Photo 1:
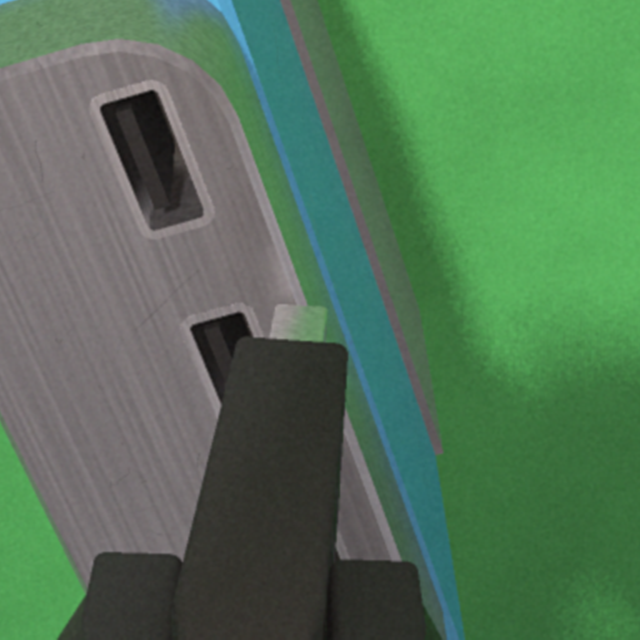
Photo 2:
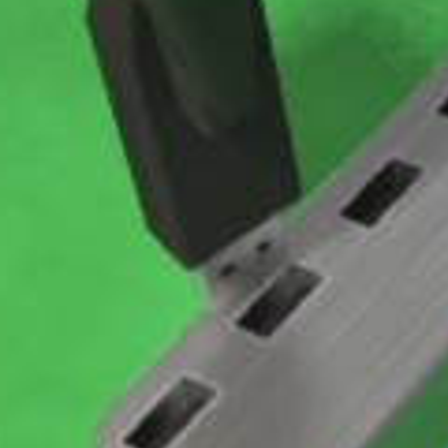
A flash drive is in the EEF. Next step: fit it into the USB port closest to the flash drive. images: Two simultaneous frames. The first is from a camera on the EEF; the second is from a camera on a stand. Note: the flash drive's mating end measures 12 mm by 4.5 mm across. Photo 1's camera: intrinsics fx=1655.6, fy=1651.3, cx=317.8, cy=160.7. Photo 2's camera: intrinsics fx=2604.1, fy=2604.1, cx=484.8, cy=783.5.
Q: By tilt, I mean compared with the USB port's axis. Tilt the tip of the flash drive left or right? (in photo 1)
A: Left
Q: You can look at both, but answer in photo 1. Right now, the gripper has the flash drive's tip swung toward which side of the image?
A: Right
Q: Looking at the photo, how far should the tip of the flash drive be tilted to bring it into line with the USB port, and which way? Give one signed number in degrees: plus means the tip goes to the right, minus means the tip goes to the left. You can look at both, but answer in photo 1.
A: -6°
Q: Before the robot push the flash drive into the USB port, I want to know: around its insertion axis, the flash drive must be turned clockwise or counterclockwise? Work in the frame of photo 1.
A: Counterclockwise
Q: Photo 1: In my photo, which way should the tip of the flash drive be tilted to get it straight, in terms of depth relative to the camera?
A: Toward the camera
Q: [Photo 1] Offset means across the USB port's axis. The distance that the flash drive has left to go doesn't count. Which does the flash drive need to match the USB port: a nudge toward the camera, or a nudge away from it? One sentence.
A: It needs a nudge away from the camera.
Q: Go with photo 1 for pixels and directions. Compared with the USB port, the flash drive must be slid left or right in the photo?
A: Left
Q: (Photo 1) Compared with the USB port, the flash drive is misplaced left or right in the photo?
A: Right
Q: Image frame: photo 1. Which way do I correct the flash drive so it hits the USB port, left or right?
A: left
